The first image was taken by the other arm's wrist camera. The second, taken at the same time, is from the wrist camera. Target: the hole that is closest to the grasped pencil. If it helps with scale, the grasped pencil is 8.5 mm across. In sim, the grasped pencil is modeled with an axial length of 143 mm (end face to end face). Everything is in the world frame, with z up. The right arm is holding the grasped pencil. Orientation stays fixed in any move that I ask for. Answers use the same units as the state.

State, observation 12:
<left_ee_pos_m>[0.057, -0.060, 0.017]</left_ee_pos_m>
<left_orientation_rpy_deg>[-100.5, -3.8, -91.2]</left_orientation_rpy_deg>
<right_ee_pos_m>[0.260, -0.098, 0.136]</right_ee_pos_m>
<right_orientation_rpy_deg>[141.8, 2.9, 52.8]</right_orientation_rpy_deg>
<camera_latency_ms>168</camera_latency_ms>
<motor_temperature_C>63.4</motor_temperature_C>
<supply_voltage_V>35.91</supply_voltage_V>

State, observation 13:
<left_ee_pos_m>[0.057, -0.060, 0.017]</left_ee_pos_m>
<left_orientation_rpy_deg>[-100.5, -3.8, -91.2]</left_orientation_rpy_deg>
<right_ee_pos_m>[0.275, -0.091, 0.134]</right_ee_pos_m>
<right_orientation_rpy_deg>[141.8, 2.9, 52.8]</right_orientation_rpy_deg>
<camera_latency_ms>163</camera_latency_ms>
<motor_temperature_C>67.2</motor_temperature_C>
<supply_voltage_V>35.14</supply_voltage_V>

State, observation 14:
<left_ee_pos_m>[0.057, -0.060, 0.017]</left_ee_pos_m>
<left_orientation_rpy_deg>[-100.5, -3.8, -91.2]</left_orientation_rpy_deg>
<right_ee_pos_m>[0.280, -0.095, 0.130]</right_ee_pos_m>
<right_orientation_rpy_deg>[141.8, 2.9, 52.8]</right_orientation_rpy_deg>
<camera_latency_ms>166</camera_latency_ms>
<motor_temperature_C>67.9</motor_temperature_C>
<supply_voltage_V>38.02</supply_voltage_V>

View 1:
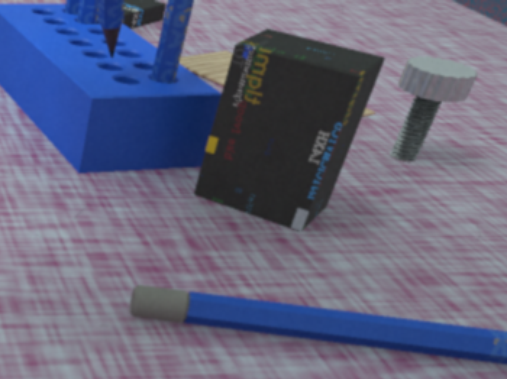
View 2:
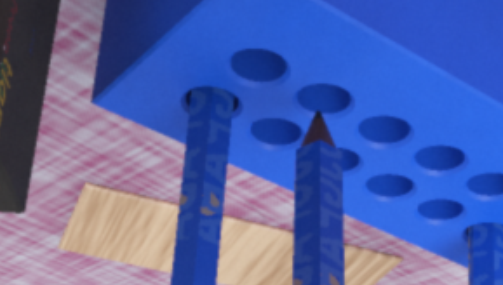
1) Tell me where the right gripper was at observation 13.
[0.275, -0.091, 0.134]

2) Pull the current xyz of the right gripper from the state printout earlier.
[0.280, -0.095, 0.130]

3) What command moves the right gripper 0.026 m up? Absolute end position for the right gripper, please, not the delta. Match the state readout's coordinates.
[0.280, -0.095, 0.156]
